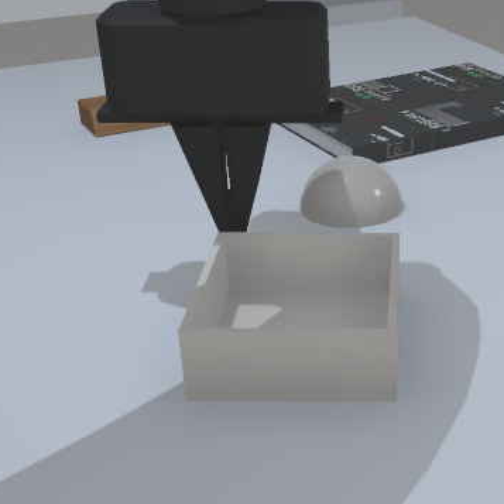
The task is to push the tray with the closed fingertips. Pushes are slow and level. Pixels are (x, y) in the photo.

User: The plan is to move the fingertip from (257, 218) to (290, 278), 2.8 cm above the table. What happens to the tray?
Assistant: It slides along with almost no turn.
